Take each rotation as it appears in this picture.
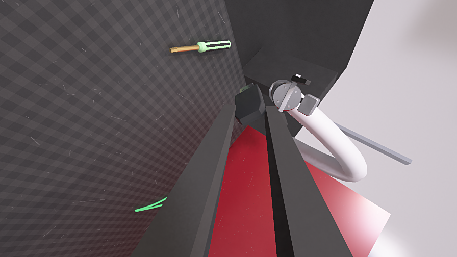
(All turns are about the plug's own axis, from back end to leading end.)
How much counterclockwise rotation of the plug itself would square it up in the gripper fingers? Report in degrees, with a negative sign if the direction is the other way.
-31
